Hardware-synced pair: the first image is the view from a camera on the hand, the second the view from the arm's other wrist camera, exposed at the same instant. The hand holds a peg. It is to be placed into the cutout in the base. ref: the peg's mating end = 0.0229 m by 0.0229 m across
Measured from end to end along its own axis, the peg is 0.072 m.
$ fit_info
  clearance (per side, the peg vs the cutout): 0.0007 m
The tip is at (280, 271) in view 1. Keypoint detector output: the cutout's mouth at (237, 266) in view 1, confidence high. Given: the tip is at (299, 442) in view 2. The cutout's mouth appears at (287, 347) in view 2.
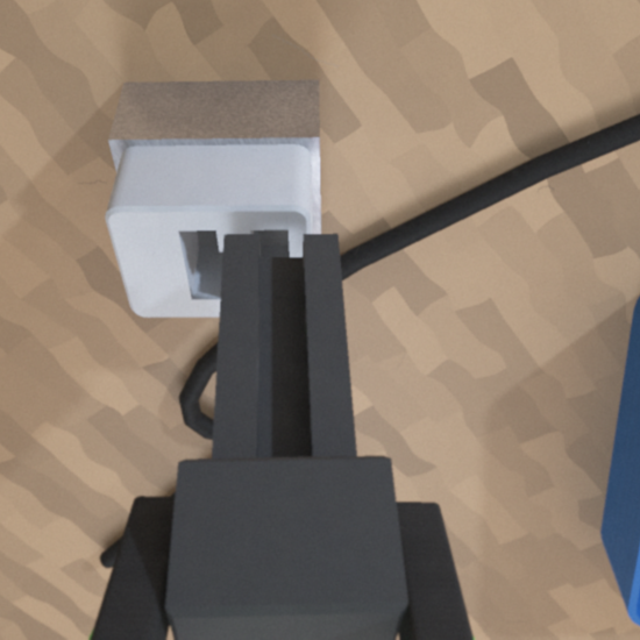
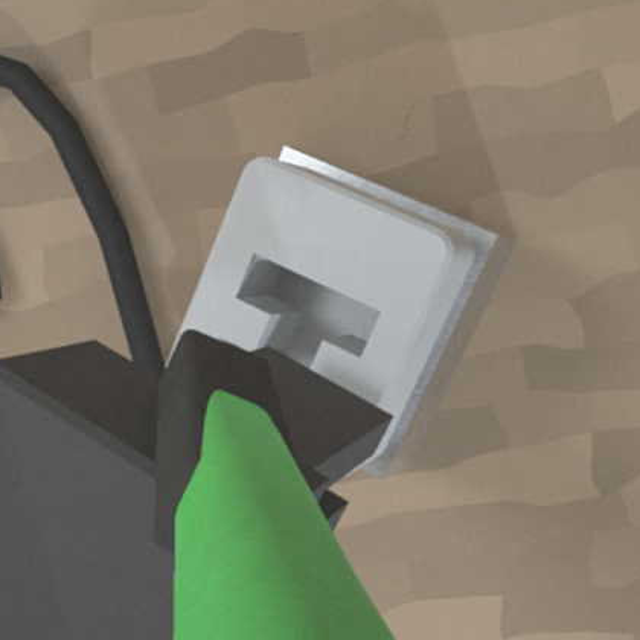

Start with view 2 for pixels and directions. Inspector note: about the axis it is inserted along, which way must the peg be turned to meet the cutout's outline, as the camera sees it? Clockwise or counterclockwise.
counterclockwise
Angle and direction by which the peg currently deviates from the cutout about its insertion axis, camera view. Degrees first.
3° clockwise
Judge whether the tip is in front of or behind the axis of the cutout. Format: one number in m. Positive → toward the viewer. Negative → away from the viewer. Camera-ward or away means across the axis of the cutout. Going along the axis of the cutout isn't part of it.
+0.0004
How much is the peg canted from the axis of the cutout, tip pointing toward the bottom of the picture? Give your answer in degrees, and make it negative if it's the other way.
-2
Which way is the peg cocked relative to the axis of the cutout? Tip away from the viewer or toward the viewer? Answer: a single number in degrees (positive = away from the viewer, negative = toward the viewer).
-2
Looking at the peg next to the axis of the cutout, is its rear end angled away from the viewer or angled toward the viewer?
away
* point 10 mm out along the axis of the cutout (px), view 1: (234, 300)
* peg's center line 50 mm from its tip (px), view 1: (284, 502)
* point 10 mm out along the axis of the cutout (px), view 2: (267, 351)
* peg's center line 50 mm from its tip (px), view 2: (157, 521)
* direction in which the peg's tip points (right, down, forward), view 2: [0.43, -0.14, 0.89]
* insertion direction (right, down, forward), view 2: [0.42, -0.10, 0.90]
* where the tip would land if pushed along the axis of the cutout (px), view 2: (319, 432)
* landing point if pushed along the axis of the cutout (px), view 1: (282, 233)
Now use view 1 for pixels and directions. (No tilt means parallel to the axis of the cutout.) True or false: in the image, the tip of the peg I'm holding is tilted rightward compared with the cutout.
False
